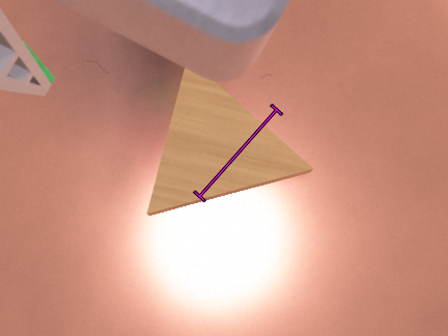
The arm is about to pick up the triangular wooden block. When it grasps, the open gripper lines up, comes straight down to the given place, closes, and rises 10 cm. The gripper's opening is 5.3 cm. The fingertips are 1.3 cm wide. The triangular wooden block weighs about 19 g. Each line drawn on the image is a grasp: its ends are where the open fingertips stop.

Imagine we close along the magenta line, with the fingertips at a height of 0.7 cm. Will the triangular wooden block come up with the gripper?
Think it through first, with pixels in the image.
Open fingertips: [199, 196] and [276, 109]
Way in: a finger hits the triangular wooden block at [202, 198].
Answer: No.
